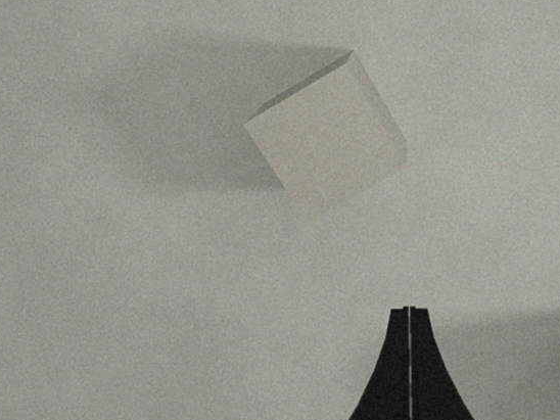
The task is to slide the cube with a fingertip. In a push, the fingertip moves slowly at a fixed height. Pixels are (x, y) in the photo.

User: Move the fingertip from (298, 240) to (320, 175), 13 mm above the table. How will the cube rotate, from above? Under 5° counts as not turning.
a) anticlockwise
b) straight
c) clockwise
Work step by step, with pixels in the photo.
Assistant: In the photo, it goes mostly up.
The center of mass is at (331, 132). Projected to the push's height, it's at (333, 128).
The push's line passes through the center of mass.
Pushing up, through the center of mass, slides it with almost no turn.
Answer: b
